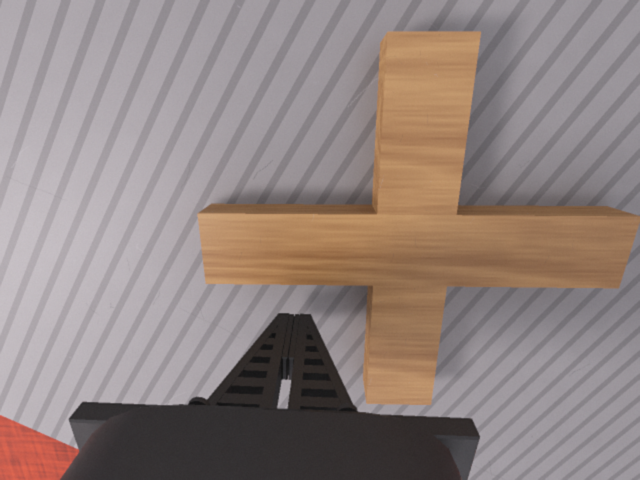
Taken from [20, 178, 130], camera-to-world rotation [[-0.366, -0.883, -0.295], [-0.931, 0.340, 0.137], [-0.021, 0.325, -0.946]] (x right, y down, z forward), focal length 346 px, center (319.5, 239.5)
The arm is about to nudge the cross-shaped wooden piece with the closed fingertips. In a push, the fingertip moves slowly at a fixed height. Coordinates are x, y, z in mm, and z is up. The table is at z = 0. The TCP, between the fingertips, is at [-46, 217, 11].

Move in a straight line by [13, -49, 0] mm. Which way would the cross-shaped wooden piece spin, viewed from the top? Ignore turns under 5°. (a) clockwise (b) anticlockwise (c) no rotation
c
